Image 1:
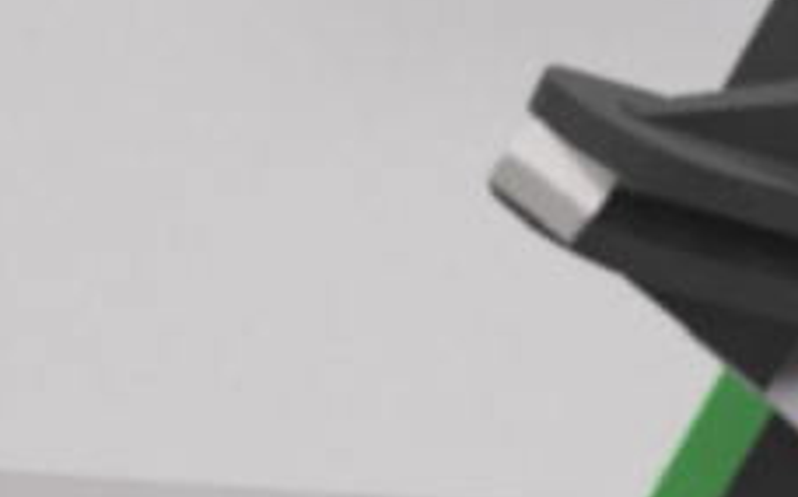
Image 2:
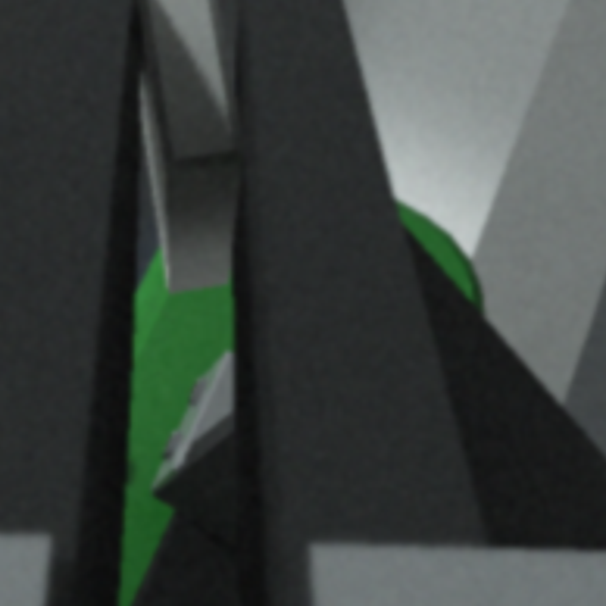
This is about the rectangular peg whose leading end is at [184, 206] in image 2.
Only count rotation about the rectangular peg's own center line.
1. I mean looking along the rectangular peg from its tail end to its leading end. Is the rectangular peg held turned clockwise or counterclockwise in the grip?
Counterclockwise
